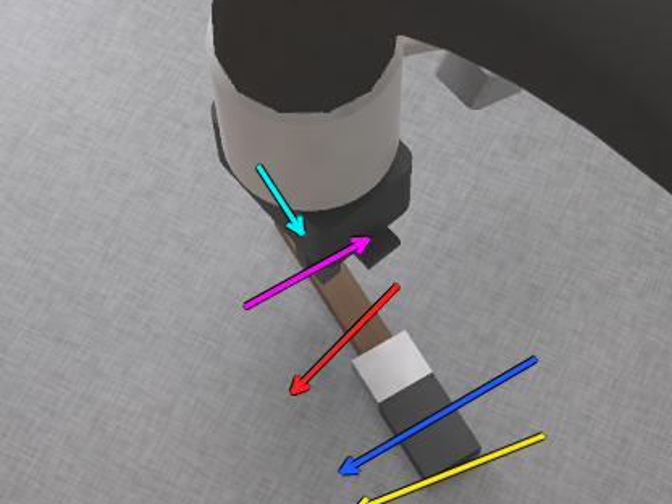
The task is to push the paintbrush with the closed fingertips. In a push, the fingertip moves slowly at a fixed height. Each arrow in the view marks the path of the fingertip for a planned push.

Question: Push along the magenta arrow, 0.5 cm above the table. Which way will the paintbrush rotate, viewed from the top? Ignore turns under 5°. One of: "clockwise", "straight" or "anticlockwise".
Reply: clockwise
